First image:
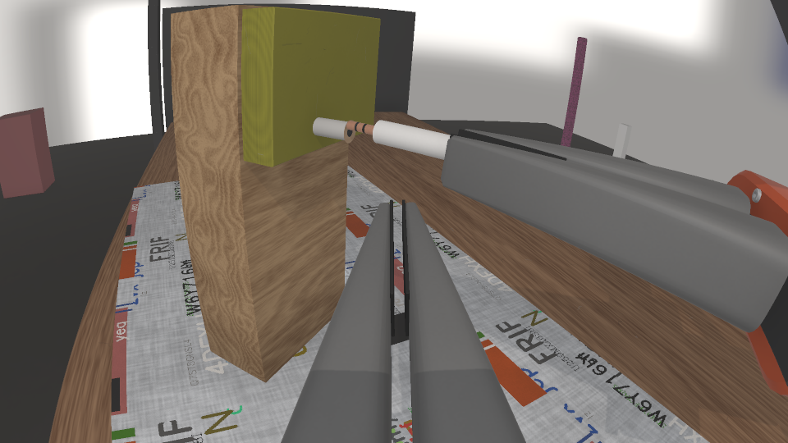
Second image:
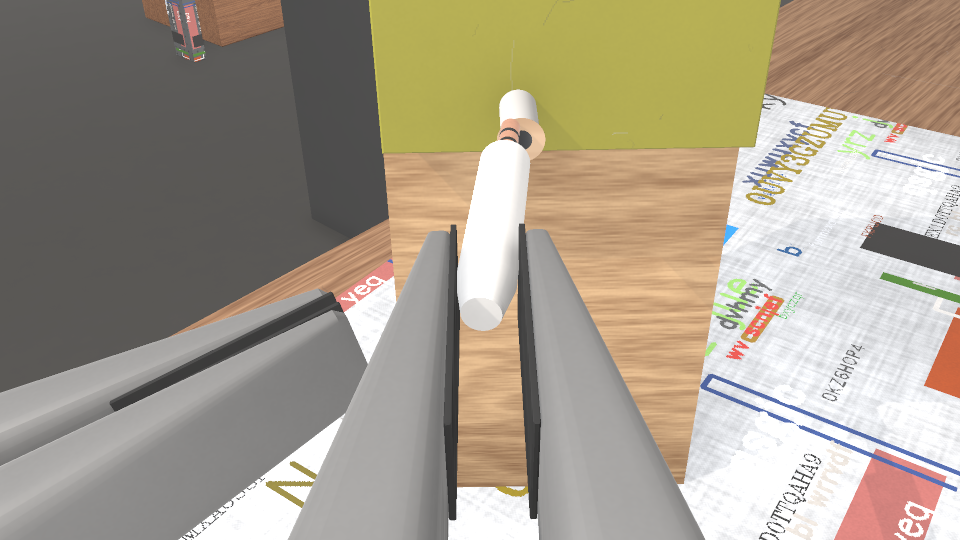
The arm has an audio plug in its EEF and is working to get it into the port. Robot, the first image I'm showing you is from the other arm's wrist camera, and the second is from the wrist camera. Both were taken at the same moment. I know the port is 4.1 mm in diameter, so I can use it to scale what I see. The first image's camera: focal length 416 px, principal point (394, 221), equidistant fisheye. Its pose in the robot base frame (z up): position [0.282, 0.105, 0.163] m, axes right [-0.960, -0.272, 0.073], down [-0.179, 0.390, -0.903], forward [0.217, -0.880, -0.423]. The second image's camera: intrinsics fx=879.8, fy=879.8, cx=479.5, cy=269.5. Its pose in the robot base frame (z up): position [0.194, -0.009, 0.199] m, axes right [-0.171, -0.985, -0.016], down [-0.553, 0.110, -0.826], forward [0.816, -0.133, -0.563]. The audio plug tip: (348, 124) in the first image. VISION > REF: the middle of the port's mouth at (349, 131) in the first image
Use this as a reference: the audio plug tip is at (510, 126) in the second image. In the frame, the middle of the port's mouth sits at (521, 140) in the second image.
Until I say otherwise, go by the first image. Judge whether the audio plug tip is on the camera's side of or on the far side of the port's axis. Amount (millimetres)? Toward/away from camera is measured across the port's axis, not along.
2.6 mm to the camera's side
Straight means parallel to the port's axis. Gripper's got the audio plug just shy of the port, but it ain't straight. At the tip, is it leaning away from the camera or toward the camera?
Away
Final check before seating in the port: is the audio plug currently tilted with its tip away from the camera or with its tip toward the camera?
It is tilted with its tip 6° away from the camera.
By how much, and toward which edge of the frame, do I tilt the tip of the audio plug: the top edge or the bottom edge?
2° toward the bottom edge
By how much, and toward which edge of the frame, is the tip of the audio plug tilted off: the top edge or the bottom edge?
2° toward the top edge
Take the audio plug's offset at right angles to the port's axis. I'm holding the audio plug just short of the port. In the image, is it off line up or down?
up
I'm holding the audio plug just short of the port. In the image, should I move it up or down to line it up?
down
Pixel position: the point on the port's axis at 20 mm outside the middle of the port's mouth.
(397, 139)
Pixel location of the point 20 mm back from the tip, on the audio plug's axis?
(393, 134)
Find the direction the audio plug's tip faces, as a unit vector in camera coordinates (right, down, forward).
[-0.85, -0.29, 0.44]
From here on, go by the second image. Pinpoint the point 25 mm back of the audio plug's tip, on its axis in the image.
(499, 195)
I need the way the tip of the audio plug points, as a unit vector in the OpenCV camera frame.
[0.10, -0.58, 0.81]
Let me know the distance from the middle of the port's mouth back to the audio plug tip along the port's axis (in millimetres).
0.3
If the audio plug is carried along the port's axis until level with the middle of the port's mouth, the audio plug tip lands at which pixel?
(510, 125)
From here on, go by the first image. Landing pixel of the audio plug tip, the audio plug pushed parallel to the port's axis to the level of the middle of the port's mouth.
(347, 124)
